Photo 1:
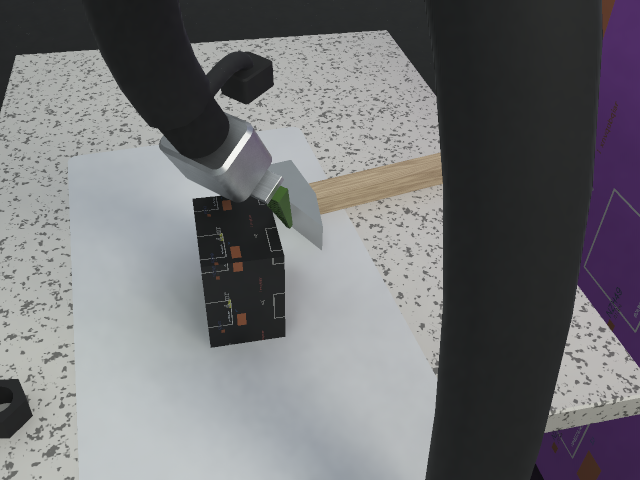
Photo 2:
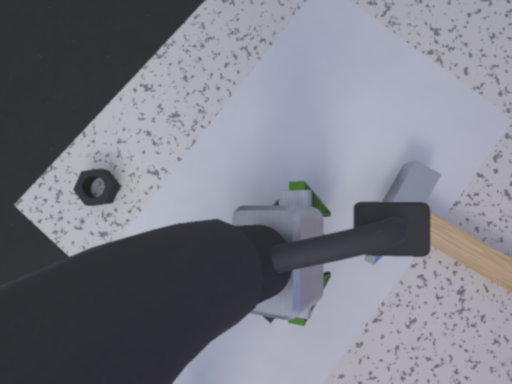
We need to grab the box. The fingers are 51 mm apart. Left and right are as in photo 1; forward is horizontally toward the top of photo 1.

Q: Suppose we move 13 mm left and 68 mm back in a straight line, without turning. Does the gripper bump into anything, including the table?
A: Yes.
